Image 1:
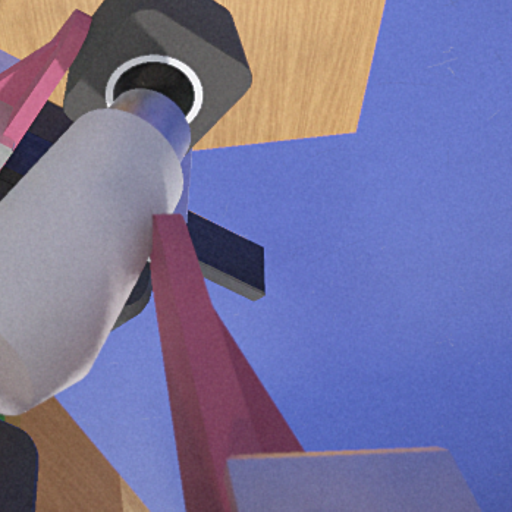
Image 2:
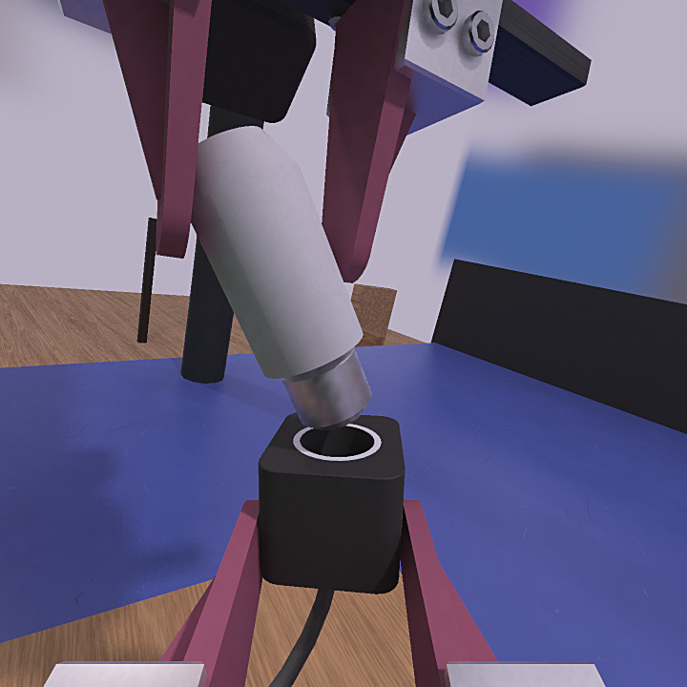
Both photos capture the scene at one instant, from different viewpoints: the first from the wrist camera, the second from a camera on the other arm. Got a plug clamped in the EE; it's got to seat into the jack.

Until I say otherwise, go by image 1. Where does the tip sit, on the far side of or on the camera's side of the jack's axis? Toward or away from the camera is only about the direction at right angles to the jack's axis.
Far side

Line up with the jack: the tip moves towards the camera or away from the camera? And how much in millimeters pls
Towards, 1.1 mm

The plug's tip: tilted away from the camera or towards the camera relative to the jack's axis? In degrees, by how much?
Away, 7°
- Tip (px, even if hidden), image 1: [153, 121]
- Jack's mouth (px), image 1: [153, 96]
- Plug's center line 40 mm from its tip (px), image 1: [35, 287]
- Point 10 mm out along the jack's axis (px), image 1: [155, 131]
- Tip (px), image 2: [339, 414]
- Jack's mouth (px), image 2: [337, 439]
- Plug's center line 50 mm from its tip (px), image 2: [227, 151]
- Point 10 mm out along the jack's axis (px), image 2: [338, 392]
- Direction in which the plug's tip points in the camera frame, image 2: [0.36, 0.89, 0.29]
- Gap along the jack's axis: 5.8 mm
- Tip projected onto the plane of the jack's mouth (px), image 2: [339, 442]
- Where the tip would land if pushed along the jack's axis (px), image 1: [152, 101]
